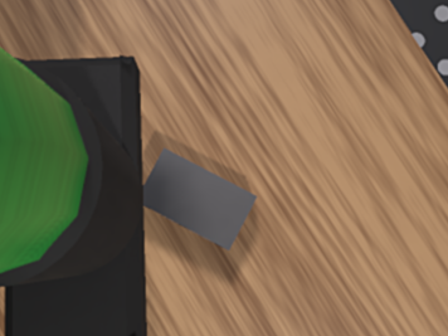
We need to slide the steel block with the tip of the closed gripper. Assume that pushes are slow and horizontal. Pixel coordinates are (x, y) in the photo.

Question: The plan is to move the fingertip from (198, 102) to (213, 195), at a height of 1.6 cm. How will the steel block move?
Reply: It slides, and turns clockwise by about 15° (seen from above).
